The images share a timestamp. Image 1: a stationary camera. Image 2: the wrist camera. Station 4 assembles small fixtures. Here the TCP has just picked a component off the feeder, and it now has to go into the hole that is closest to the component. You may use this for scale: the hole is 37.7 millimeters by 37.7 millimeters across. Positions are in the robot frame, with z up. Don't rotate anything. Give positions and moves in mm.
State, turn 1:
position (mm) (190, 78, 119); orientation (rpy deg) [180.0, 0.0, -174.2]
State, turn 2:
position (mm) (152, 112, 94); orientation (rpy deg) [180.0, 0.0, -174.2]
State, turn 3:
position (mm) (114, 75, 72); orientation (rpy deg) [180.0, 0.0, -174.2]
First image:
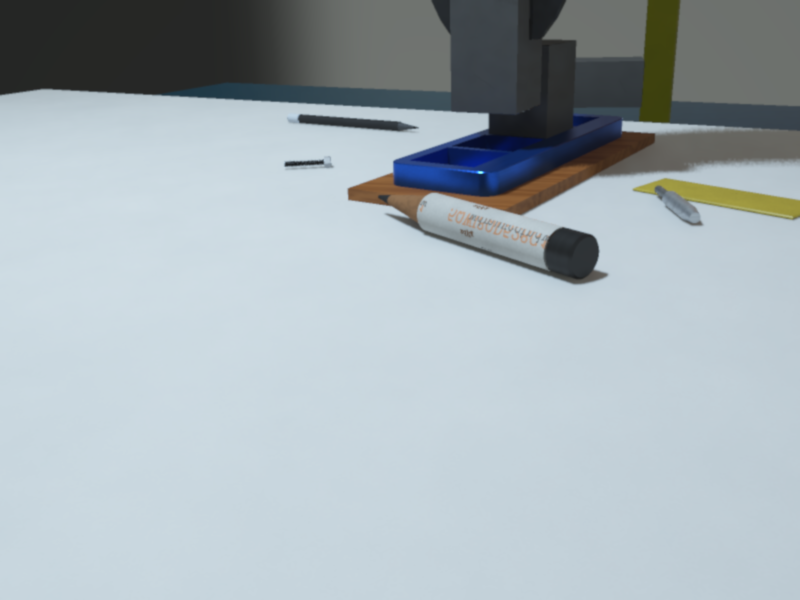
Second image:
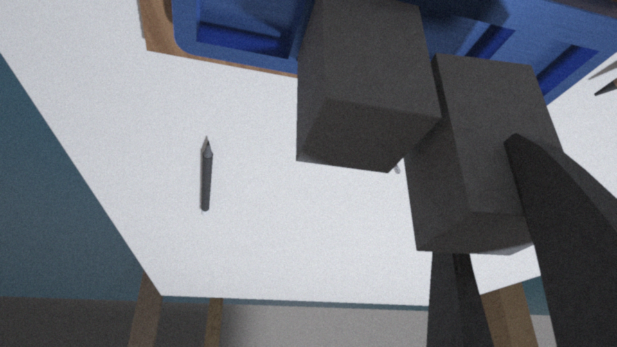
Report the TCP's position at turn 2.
(152, 112, 94)
